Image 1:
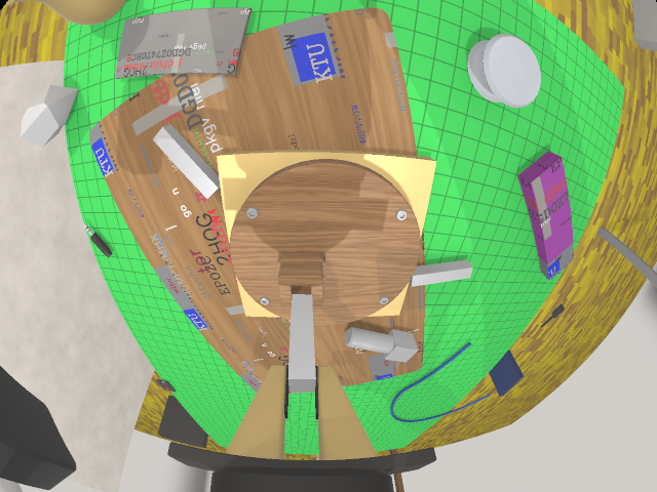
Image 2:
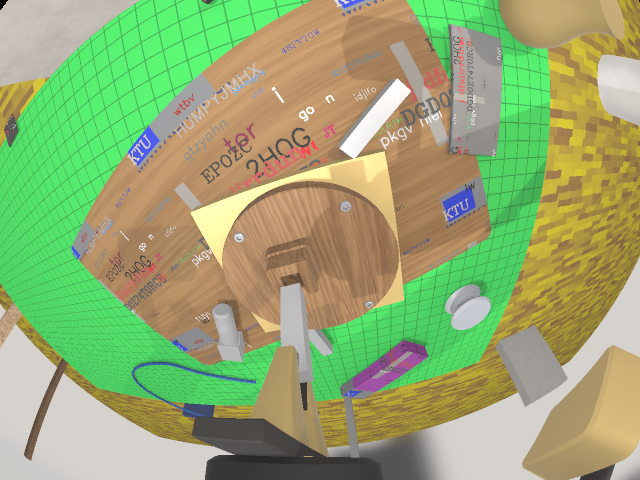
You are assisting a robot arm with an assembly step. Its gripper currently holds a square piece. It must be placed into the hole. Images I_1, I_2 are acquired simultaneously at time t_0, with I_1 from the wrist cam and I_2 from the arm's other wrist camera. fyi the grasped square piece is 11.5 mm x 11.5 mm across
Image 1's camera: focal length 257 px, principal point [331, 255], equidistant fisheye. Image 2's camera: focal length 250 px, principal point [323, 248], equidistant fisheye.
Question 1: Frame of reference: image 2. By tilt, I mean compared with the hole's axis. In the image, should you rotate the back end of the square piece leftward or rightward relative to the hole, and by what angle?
Leftward, 3.3°
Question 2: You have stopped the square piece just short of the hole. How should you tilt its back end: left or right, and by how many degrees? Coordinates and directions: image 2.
Left, 3.3°
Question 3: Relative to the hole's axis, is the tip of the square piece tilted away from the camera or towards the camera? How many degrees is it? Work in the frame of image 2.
0.3 degrees towards
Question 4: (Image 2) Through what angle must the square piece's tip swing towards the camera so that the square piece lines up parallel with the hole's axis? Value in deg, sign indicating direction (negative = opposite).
-0.3
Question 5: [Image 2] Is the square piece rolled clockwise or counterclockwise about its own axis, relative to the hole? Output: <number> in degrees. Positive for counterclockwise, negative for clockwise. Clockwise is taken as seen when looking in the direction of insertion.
-2.6
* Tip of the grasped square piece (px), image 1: [302, 301]
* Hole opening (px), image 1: [301, 293]
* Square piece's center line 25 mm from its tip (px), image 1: [301, 333]
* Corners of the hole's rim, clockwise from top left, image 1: [290, 285], [310, 285], [311, 300], [291, 300]
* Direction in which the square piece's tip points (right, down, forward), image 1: [-0.08, -0.51, 0.86]
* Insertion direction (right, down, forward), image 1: [-0.06, -0.55, 0.83]
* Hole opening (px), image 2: [292, 282]
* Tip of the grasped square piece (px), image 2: [293, 291]
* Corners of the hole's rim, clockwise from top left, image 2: [280, 277], [298, 272], [305, 286], [287, 291]
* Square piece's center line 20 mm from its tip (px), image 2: [294, 317]
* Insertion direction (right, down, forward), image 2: [-0.06, -0.56, 0.83]
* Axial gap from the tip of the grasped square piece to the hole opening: 7.6 mm
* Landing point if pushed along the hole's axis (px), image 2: [293, 283]
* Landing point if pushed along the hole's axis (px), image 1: [302, 293]
